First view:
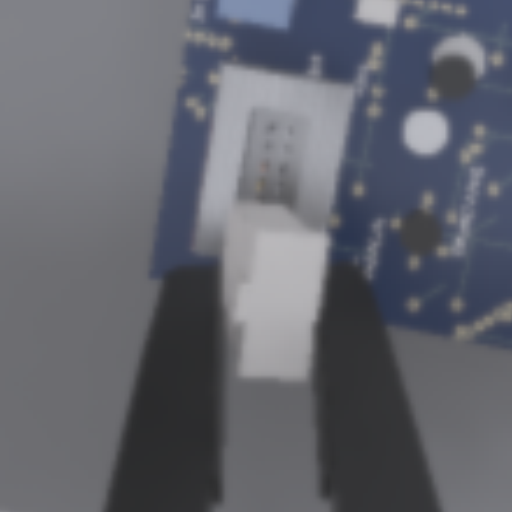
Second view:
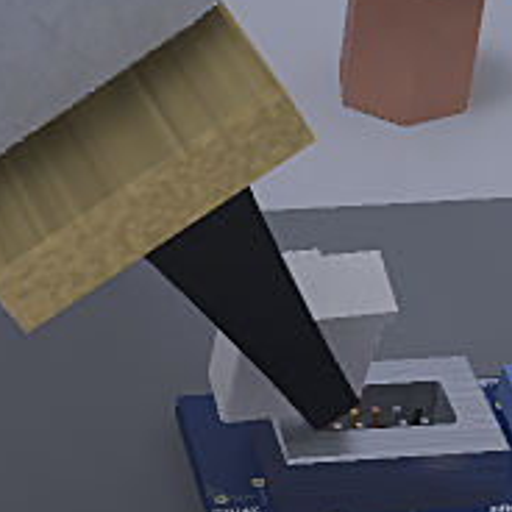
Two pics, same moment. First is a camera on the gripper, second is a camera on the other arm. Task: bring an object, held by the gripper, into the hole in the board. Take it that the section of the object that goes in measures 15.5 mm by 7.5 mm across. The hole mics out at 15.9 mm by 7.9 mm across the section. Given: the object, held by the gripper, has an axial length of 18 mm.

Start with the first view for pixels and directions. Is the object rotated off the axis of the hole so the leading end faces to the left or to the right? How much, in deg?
17.6 deg left
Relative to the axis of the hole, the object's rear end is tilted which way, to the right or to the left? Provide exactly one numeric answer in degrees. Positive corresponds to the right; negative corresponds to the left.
17.6
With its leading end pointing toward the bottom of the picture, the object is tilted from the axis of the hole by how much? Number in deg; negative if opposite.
-3.8
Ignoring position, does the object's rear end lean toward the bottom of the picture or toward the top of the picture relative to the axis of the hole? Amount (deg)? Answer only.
3.8 deg down
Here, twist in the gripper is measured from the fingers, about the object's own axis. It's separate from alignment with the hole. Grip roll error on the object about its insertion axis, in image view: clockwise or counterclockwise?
clockwise
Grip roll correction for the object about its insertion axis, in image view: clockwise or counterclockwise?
counterclockwise
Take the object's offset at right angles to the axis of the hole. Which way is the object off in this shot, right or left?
It's off to the left.
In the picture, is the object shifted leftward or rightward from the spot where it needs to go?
It's shifted leftward.
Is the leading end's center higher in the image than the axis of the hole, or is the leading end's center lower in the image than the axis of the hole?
Lower
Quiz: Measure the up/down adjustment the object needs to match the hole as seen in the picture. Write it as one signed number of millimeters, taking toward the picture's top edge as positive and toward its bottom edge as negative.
+11 mm
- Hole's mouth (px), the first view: (270, 171)
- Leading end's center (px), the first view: (251, 261)
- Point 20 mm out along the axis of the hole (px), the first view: (253, 196)
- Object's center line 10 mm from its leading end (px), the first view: (267, 284)
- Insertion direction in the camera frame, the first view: [0.04, -0.24, 0.97]
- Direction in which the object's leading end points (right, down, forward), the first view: [-0.26, -0.29, 0.92]
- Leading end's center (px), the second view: (282, 389)
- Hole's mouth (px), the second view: (380, 405)
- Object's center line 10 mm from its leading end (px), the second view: (296, 336)
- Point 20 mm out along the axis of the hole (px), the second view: (403, 257)
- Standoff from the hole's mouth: 3 mm
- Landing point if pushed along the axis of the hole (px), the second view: (279, 411)
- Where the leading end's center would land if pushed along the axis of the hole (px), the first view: (253, 256)
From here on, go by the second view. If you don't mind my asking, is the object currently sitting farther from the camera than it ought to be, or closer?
closer
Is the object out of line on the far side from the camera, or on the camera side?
On the camera side, 3 mm.
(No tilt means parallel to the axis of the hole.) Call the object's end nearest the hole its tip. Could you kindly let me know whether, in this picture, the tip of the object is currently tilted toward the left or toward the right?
The tip is tilted toward the left.
